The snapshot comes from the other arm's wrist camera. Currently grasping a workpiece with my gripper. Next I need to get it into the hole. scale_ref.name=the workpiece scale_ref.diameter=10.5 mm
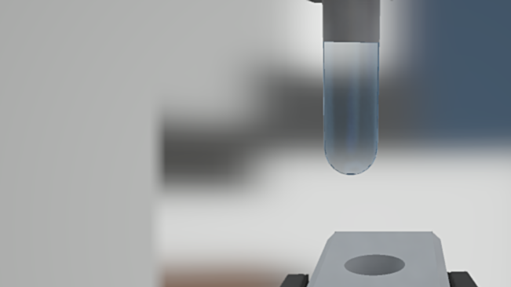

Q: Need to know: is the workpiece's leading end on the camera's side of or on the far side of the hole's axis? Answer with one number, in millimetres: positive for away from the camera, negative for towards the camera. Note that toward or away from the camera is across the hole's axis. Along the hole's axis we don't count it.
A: 1.1
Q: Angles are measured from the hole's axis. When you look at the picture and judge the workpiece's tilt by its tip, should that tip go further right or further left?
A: The tip should go further right.
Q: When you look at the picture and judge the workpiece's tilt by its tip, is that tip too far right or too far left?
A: The tip is too far left.
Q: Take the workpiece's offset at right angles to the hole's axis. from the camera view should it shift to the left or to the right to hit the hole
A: to the right
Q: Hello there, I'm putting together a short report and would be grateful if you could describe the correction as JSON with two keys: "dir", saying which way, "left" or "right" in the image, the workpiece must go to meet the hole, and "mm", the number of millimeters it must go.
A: {"dir": "right", "mm": 4.4}
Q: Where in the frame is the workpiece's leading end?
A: (350, 174)
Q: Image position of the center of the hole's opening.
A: (374, 264)
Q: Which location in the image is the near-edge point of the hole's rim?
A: (375, 275)
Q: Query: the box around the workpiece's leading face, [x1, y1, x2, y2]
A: [345, 173, 356, 175]
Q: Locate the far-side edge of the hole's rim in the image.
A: (373, 254)
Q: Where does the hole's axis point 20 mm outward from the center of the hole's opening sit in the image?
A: (372, 168)
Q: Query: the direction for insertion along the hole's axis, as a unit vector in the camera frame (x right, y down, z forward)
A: [0.02, 0.96, 0.28]
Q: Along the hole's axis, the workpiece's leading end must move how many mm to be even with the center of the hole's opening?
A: 18.8 mm
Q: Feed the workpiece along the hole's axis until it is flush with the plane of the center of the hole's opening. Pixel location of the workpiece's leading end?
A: (353, 263)
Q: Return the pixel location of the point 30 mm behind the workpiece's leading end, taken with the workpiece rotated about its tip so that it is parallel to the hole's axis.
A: (345, 13)
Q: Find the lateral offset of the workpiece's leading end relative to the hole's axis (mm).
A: 4.5 mm
